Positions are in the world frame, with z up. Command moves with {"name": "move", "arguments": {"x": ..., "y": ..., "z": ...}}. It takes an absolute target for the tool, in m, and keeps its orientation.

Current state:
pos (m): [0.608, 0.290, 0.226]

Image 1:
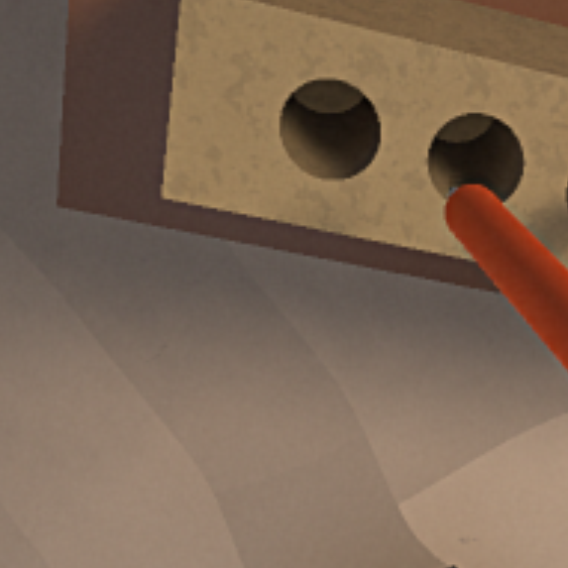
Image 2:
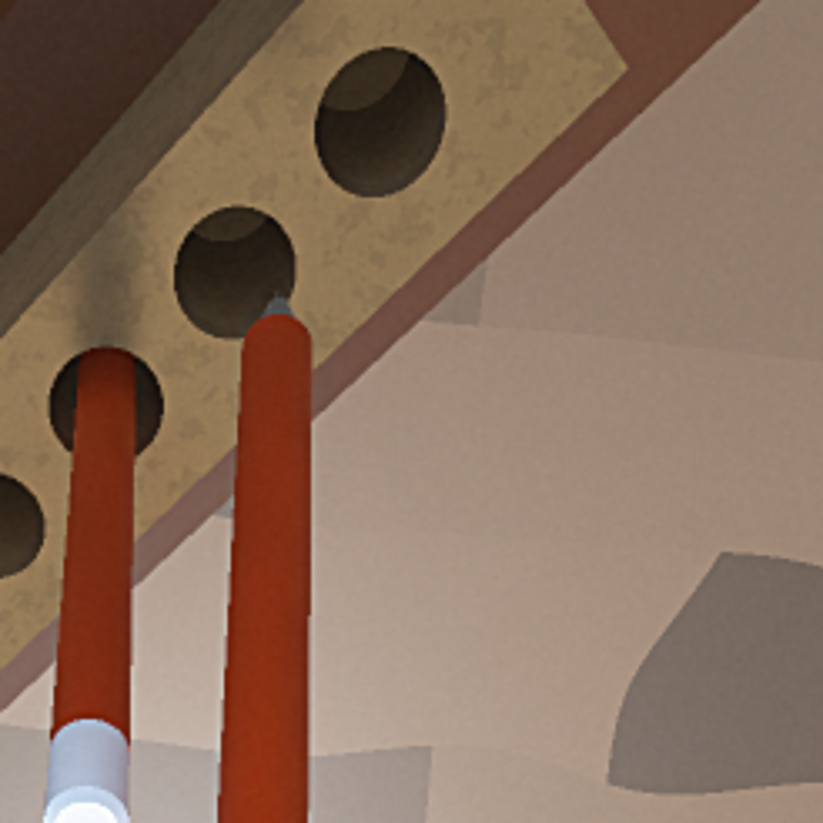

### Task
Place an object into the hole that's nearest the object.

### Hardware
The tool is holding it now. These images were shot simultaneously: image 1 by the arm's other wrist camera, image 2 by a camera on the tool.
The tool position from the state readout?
[0.608, 0.290, 0.226]
